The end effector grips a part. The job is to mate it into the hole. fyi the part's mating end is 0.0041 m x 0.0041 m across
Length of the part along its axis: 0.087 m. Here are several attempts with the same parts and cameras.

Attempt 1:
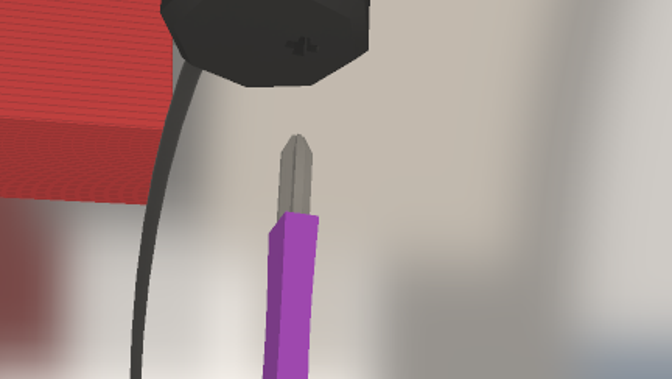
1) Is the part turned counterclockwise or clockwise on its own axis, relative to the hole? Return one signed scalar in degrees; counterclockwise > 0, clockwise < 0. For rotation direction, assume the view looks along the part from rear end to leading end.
0
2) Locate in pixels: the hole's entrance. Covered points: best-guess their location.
(302, 46)
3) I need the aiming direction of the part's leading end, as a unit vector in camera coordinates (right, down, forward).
[0.06, -0.97, 0.23]

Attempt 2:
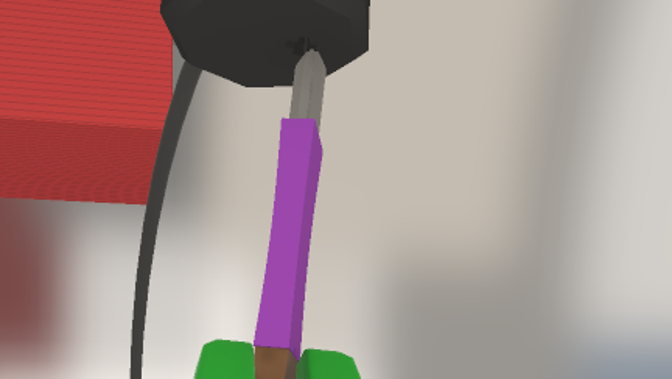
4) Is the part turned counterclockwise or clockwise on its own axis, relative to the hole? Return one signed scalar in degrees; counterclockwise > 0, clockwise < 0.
+24
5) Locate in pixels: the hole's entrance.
(302, 46)
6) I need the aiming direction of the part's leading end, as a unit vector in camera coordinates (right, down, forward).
[0.12, -0.96, 0.24]

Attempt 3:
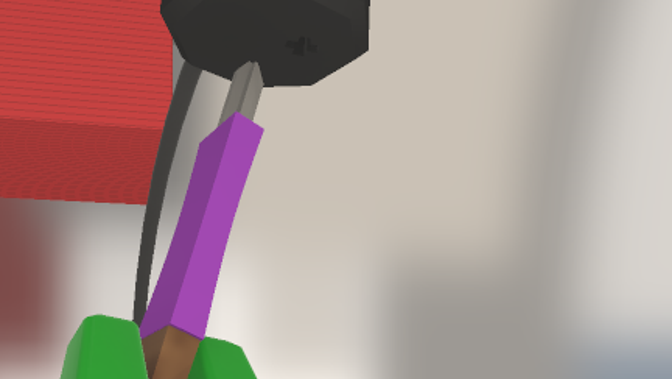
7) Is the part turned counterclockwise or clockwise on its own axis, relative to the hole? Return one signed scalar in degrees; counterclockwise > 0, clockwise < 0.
-19
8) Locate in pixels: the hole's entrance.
(302, 46)
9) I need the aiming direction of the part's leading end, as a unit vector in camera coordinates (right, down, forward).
[0.22, -0.87, 0.44]

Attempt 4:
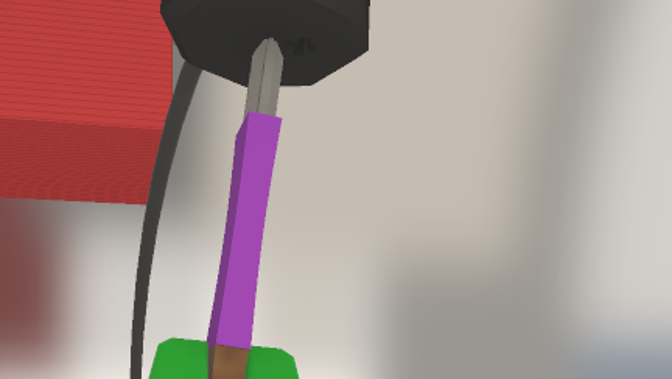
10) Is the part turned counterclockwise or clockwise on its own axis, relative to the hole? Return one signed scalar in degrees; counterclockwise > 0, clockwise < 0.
0
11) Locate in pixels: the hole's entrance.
(302, 46)
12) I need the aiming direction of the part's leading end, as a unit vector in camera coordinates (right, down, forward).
[0.13, -0.98, 0.17]

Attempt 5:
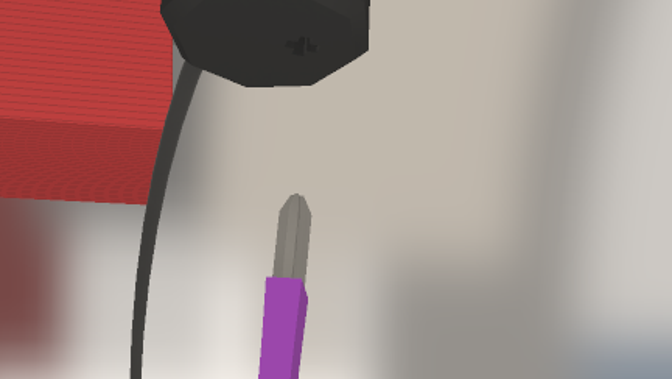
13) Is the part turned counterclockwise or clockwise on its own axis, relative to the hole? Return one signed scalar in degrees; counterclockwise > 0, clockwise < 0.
+21
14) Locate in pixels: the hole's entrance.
(302, 46)
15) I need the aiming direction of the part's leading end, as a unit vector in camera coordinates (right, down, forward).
[0.10, -0.97, 0.24]

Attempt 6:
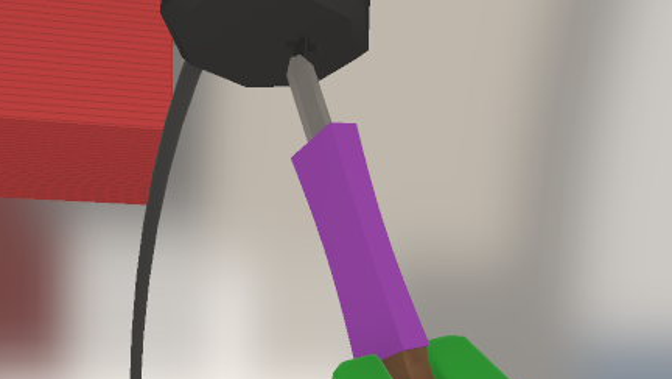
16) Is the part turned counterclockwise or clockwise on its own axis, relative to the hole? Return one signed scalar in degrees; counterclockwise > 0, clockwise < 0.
-19
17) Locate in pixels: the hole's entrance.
(302, 46)
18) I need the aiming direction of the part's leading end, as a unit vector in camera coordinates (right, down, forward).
[-0.27, -0.94, 0.21]

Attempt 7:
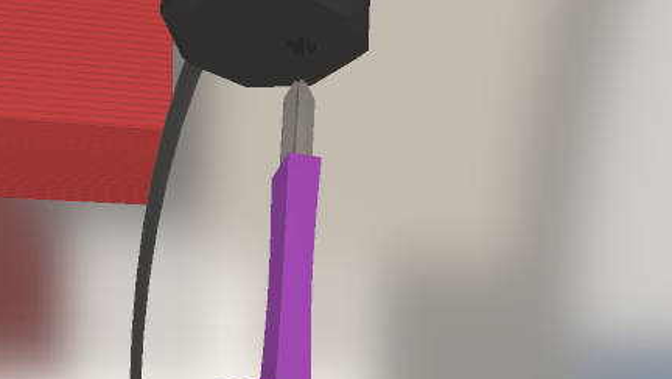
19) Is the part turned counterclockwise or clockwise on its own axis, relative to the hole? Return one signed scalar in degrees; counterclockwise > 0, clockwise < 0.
0
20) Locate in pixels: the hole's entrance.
(302, 46)
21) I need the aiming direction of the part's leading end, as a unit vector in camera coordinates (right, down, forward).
[0.06, -0.97, 0.23]

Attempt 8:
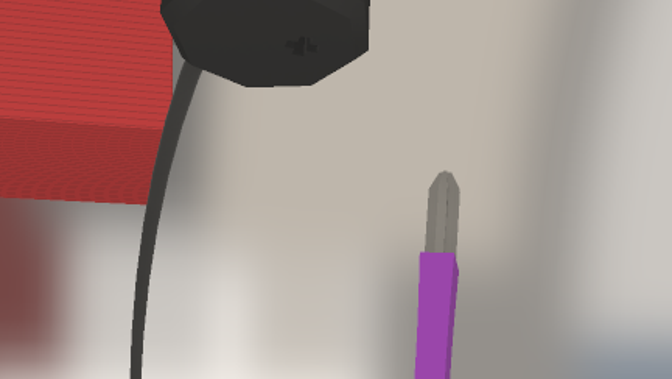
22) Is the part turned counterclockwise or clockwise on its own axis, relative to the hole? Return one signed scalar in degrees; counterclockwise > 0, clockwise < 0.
+30
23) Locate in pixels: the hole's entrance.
(302, 46)
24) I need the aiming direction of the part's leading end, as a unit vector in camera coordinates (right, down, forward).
[0.10, -0.98, 0.18]
